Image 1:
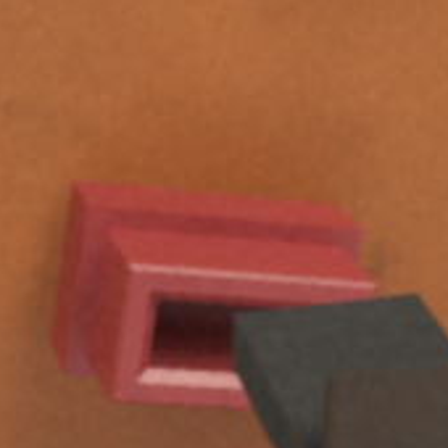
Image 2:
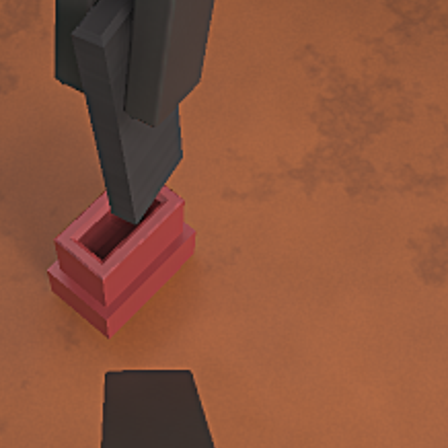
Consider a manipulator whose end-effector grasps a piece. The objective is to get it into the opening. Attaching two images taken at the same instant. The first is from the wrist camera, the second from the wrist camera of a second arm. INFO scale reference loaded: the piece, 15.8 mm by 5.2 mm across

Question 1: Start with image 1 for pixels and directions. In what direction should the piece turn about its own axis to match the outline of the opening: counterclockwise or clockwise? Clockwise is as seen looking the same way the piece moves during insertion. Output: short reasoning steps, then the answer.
Across its tip, its midline runs from (241, 336) to (404, 317)
Matched to the opening, that would run from (242, 321) to (402, 332)
So it's rolled about 11° counterclockwise
=> Clockwise
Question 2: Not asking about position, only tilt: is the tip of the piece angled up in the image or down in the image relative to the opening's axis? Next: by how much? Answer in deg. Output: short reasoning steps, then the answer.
Tip at (323, 327)
10 mm back along its center line: (355, 378)
If it were straight, that would be at (356, 366)
The difference has a component of 12.6 px down in the image
At about 11.84 px/mm, that's 12.6 / 11.84 = 1.1 mm
Its back end leans asin(1.1 / 10) = 6° that way, so its tip points up in the image
=> 6° up
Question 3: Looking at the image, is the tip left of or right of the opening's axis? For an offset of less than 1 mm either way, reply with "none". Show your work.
Tip at (323, 327), opening at (246, 343)
Gap along the axis ≈ 20.8 mm
Pushed straight in, it lands at (264, 258)
Its miss has a component of 20.6 px right
Scale that way ≈ 10.47 px/mm
Offset = 20.6 / 10.47 = 2.0 mm
=> Right
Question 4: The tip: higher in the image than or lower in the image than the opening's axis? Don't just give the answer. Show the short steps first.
Tip at (323, 327), opening at (246, 343)
Gap along the axis ≈ 20.8 mm
Pushed straight in, it lands at (264, 258)
Its miss has a component of 83.2 px up in the image
Scale that way ≈ 10.18 px/mm
Offset = 83.2 / 10.18 = 8.2 mm
=> Higher
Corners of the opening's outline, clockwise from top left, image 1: (159, 302), (340, 315), (329, 383), (149, 372)
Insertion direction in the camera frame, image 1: [-0.29, -0.26, 0.92]
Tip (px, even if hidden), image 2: (147, 188)
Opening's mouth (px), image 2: (119, 218)
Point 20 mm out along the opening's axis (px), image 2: (115, 161)
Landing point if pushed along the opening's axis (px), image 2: (148, 245)
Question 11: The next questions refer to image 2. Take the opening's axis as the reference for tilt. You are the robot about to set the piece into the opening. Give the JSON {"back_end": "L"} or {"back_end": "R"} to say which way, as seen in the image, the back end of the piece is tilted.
{"back_end": "L"}
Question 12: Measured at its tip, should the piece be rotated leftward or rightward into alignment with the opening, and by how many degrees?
Leftward, 5°
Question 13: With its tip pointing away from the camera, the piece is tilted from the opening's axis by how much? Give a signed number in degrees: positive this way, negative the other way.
-4
